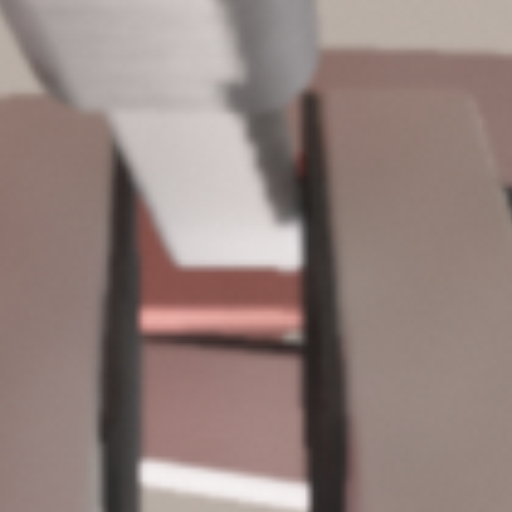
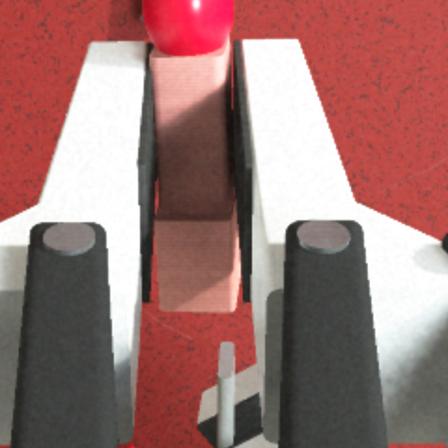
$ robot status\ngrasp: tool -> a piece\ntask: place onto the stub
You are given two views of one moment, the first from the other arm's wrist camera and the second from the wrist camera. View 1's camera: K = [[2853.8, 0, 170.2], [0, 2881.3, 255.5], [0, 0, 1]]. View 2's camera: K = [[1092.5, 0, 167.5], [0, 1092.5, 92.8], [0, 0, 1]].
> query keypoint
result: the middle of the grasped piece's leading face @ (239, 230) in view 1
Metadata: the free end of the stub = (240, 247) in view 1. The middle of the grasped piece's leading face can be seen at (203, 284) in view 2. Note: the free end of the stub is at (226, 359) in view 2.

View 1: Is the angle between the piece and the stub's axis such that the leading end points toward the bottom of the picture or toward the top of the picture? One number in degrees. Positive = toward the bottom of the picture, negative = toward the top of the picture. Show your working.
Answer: Leading end at (239, 230)
50 mm back along its center line: (179, 312)
If it were straight, that would be at (277, 349)
The difference has a component of 37.5 px toward the top of the picture
At about 13.11 px/mm, that's 37.5 / 13.11 = 2.9 mm
Its rear end leans asin(2.9 / 50) = 3° that way, so its leading end points toward the bottom of the picture
Answer: +3

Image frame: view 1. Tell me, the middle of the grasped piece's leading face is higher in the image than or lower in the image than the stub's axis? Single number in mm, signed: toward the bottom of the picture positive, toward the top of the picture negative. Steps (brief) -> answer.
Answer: Leading end at (239, 230), stub at (240, 247)
Gap along the axis ≈ 11.9 mm
Pushed straight on, it lands at (227, 190)
Its miss has a component of 57.2 px toward the top of the picture
Scale that way ≈ 18.13 px/mm
Offset = 57.2 / 18.13 = 3.2 mm
Answer: -3.2

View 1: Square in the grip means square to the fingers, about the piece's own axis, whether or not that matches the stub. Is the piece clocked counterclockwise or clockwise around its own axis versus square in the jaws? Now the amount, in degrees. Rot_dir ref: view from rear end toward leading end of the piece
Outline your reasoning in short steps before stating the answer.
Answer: Across its leading end, its midline runs from (108, 229) to (370, 231)
Square in the fingers, that would run from (109, 214) to (369, 246)
So it's rolled about 7° clockwise
Answer: 7 degrees clockwise

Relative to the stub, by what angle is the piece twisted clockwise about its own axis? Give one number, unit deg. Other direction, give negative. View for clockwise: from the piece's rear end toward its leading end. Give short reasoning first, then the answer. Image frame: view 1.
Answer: Across its leading end, its midline runs from (108, 229) to (370, 231)
Matched to the stub, that would run from (108, 224) to (370, 235)
So it's rolled about 2° clockwise
Answer: +2
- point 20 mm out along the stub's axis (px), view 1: (258, 305)
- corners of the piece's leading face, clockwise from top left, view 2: (174, 258), (243, 259), (235, 314), (159, 312)
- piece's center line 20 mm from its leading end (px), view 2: (195, 144)
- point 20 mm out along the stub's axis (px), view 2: (226, 237)
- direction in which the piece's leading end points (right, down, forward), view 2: [0.06, 0.95, 0.30]
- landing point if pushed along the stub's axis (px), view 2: (203, 354)

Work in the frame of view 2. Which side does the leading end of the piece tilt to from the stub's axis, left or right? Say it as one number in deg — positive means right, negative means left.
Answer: +2

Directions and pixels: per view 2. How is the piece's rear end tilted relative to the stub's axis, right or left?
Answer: left
